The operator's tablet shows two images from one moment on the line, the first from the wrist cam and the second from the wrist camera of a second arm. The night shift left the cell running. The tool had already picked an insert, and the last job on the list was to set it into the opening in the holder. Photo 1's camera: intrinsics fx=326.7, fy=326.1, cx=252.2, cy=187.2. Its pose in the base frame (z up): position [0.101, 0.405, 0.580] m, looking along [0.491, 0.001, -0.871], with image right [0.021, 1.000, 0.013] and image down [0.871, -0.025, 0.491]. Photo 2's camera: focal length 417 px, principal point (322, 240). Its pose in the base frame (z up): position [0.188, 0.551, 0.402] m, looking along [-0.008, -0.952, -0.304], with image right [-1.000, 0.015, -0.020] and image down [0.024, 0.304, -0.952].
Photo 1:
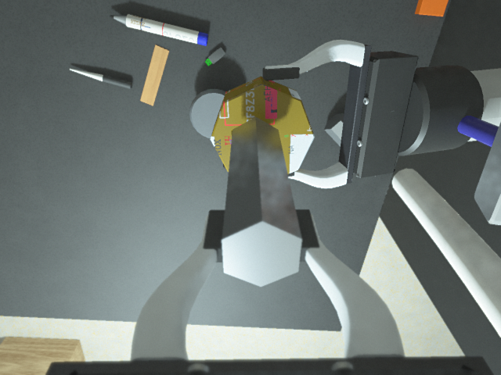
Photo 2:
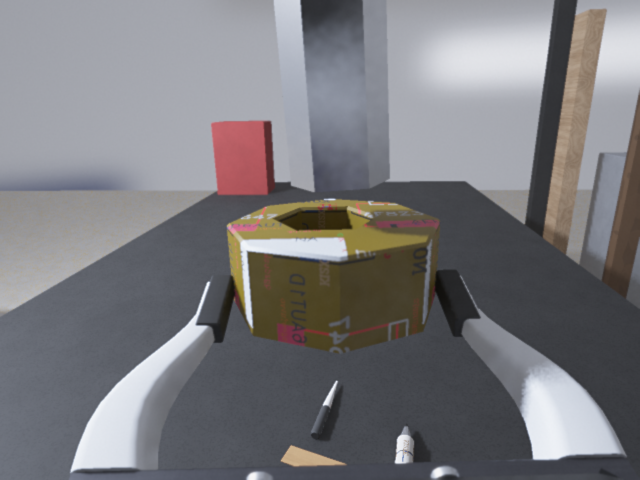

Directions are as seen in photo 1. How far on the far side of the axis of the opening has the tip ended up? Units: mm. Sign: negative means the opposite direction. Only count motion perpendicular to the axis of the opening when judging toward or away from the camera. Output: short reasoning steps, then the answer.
Photo 1: tip at (255, 141), opening at (255, 142)
Photo 2: tip at (340, 182), opening at (324, 217)
Let g be the gap along the axis, d the offset away from photo 1's camera, and s the offset to the right in photo 1
s ≈ 0.2 mm
In photo 1 it looks -0.6 mm out along the axis: 0.37 g + 0.93 d = -0.6
In photo 2 it looks 12.0 mm out along the axis: 0.97 g - 0.01 d - 0.25 s = 12.0
Solving: g = 12.4 mm, d = -5.6 mm
Answer: -5.6
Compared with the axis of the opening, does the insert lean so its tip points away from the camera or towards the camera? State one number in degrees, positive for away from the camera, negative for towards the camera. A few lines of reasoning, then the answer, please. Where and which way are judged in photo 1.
Tip at (255, 141)
50 mm back along its center line: (257, 180)
If it were straight, that would be at (257, 176)
The difference has a component of 4.1 px away from the camera
At about 1.67 px/mm, that's 4.1 / 1.67 = 2.5 mm
Its tail end leans asin(2.5 / 50) = 3° that way, so its tip points towards the camera
Answer: -3
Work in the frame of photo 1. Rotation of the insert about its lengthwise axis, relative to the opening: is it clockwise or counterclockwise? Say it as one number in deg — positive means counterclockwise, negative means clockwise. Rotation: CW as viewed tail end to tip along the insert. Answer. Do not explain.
-1
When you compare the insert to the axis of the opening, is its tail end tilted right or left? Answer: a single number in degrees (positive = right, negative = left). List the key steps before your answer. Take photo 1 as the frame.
Tip at (255, 141)
50 mm back along its center line: (257, 180)
If it were straight, that would be at (257, 176)
The difference has a component of 0.0 px left
At about 1.89 px/mm, that's 0.0 / 1.89 = 0.0 mm
Its tail end leans asin(0.0 / 50) = 0° that way
Answer: 0
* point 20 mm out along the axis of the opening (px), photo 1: (255, 153)
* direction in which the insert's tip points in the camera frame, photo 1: [-0.02, -0.53, 0.85]
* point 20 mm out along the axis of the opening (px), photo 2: (323, 160)
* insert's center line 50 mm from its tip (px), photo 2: (331, 21)
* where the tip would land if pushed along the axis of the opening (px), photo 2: (340, 216)
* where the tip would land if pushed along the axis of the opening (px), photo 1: (254, 135)
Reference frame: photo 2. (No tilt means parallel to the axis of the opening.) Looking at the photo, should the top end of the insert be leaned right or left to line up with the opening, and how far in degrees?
Right, 3°
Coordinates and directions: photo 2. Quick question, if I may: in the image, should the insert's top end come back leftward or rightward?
It should come back 3° rightward.
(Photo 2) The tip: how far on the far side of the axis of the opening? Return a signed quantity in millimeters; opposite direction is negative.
+0.2
